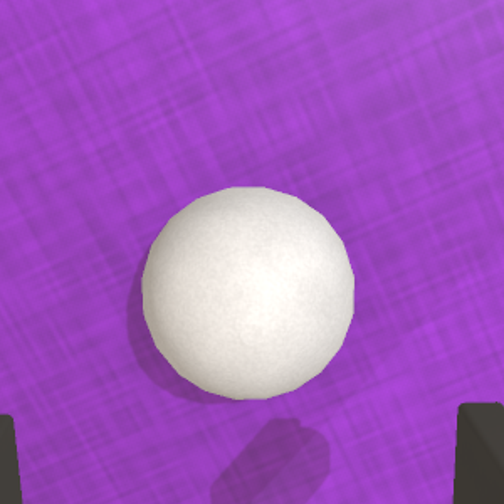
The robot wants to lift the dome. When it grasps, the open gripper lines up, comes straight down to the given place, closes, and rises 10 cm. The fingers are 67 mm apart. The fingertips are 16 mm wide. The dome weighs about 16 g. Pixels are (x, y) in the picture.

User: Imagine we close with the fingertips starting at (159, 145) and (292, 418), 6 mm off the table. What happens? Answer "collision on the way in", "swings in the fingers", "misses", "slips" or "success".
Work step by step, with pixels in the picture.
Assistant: Way in: clear.
The fingers overlap it by 17 mm from their tips.
Width at the pads: 44 mm
Once gripped, the pads press on it about 20° from head-on.
Weight: about 16 g
Center of mass: (249, 304), 3 mm horizontally from the middle of where it's gripped
The pads can hold that.
Answer: success
